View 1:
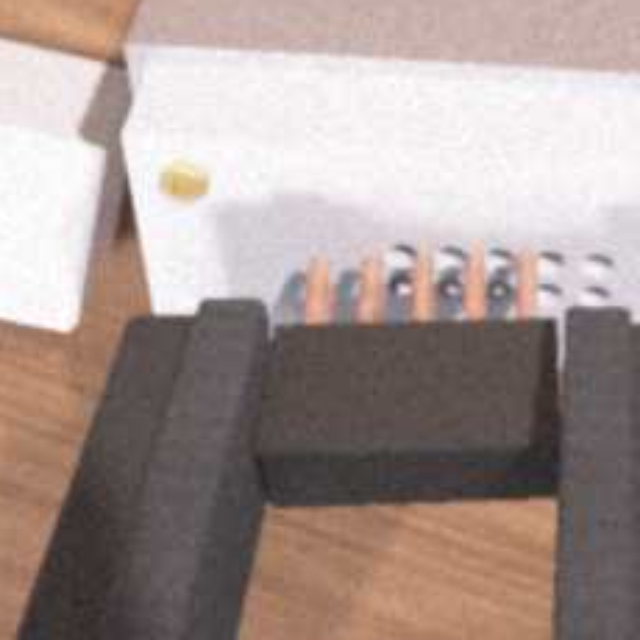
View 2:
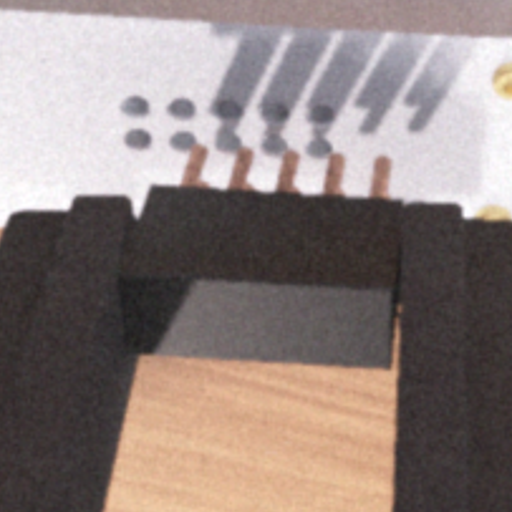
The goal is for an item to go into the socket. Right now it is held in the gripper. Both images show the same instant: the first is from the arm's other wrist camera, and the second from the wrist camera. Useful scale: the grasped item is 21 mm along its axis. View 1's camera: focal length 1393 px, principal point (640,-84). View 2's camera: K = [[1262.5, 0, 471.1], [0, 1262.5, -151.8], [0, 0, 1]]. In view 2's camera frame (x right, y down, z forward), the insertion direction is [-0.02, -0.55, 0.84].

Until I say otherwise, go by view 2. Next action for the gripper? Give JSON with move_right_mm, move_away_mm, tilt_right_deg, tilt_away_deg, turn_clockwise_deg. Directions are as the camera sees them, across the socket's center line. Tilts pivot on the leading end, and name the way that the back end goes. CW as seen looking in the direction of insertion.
{"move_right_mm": -7.7, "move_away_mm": -2.8, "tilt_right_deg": 4, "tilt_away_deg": 6, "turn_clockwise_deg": 2}
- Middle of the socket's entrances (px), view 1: (499,276)
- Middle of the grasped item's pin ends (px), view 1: (425,272)
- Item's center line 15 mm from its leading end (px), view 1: (416,412)
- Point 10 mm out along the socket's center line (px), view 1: (491,357)
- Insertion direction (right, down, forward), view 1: [-0.01, -0.59, 0.80]
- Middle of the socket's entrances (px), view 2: (229,128)
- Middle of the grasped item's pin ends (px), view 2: (291,174)
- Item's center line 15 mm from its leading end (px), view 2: (268,275)
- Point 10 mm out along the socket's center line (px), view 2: (215,198)
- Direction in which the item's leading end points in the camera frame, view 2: [0.03, -0.45, 0.89]
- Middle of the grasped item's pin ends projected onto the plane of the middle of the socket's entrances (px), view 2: (294,154)
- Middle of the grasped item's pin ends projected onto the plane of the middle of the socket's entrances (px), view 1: (428,249)
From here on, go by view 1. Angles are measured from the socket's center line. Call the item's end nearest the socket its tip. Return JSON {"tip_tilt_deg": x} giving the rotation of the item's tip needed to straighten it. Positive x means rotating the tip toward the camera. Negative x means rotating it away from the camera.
{"tip_tilt_deg": -6}
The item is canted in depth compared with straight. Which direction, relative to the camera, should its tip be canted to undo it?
Away from the camera
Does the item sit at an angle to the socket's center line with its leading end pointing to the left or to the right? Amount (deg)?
4 degrees left
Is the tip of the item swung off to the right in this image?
No.
